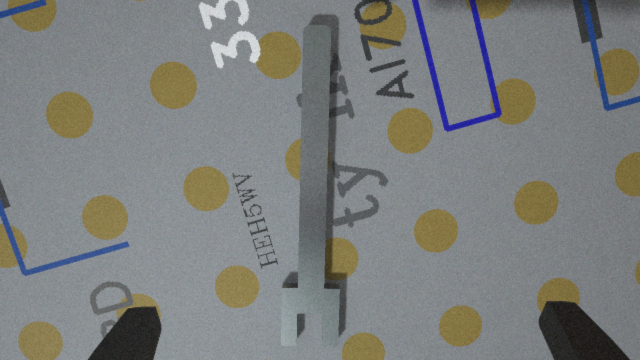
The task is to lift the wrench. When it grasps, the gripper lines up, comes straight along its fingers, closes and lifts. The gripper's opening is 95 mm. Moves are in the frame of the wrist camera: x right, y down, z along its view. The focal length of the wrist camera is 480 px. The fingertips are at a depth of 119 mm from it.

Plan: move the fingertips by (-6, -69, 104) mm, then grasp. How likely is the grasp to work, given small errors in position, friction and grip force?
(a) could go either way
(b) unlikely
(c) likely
b

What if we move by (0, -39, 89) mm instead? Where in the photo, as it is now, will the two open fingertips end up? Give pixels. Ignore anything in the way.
(228, 166) and (447, 164)

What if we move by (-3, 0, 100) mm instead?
(225, 253) and (433, 251)

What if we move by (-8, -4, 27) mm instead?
(163, 278) and (476, 275)

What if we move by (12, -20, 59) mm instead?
(246, 216) and (502, 214)

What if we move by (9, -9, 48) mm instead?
(230, 250) and (503, 247)

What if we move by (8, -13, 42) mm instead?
(224, 242) and (507, 239)
